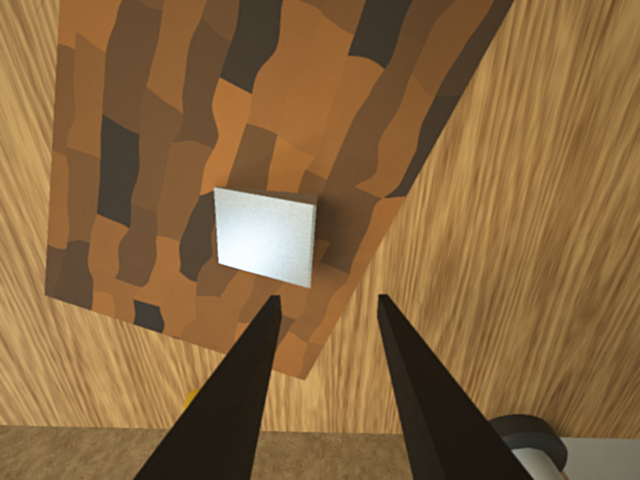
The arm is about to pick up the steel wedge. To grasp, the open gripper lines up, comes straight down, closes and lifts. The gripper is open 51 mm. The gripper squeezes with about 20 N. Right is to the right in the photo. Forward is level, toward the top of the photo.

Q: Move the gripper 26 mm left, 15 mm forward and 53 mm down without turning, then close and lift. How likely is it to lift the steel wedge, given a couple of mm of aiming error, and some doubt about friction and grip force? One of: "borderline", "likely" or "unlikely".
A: unlikely
